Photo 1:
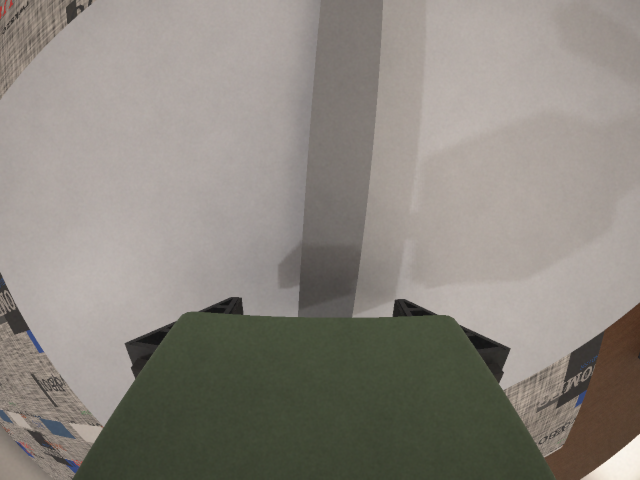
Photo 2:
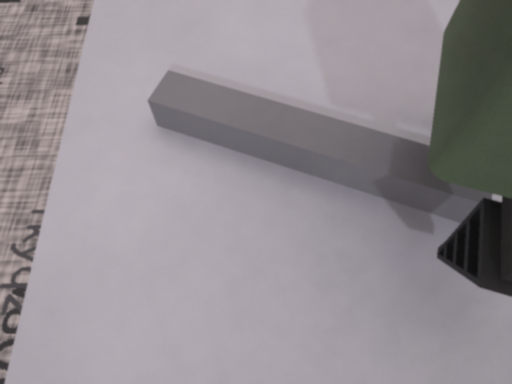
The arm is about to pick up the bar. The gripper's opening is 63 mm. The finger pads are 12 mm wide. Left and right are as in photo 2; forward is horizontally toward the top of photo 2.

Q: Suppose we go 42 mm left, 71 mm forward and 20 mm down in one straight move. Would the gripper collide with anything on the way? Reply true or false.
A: true
